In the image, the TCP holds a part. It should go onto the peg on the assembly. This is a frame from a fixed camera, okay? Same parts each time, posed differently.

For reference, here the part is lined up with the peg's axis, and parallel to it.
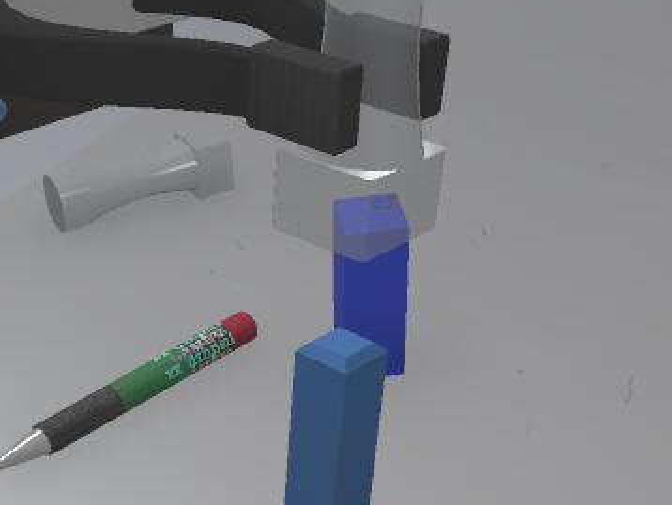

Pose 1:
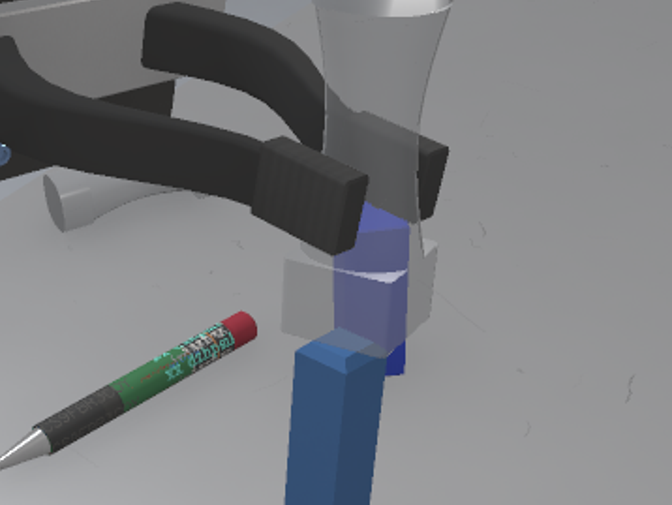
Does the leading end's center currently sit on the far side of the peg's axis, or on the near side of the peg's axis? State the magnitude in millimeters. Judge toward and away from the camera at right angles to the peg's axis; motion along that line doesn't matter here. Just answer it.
0 mm
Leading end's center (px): [355, 323]
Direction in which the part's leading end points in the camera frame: [0.02, 0.84, 0.54]

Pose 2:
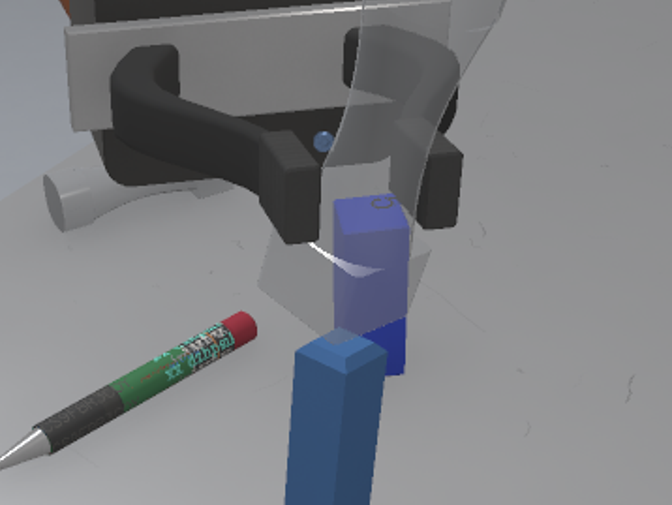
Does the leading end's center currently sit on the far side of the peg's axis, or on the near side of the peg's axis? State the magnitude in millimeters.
3 mm to the far side
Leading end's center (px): [332, 300]
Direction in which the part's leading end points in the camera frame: [-0.16, 0.73, 0.67]

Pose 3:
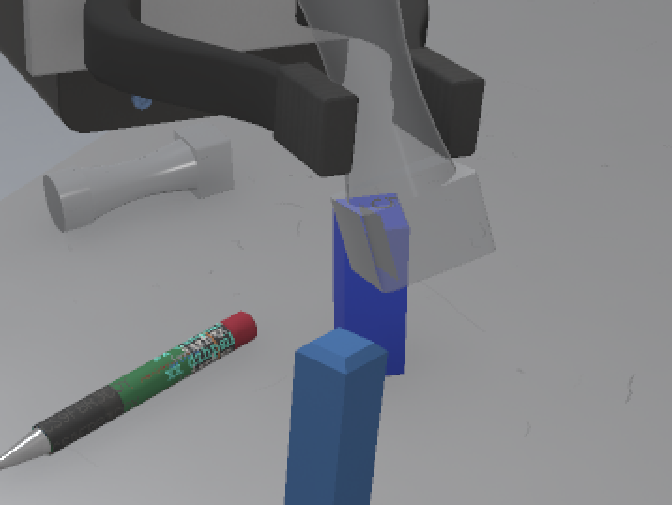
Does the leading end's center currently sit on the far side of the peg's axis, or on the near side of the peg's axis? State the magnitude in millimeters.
5 mm to the far side
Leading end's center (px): [421, 260]
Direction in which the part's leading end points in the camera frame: [0.34, 0.86, 0.39]

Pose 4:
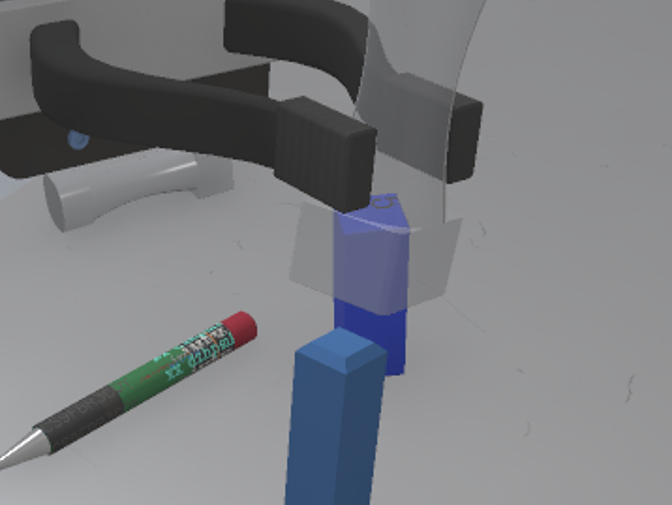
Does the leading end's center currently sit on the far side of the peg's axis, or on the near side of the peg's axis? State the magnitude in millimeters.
2 mm to the near side
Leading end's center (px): [366, 286]
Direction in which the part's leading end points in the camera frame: [-0.11, 0.87, 0.48]

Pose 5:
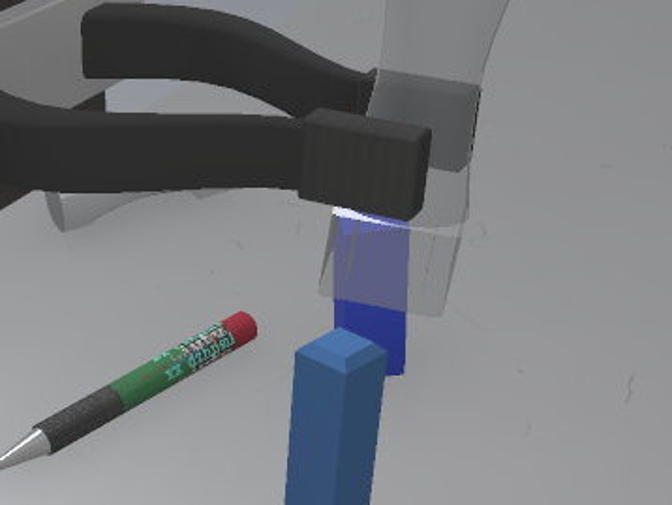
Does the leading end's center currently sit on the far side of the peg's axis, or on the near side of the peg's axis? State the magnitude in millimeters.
8 mm to the near side
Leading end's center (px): [385, 281]
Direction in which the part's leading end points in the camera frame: [-0.09, 0.82, 0.57]

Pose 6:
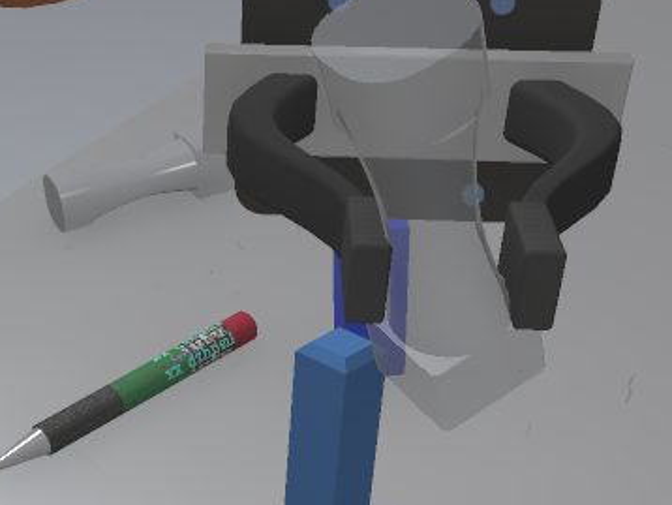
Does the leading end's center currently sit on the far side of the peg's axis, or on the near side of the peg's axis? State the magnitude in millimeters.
15 mm to the near side
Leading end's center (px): [459, 366]
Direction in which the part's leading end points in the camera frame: [0.31, 0.59, 0.75]
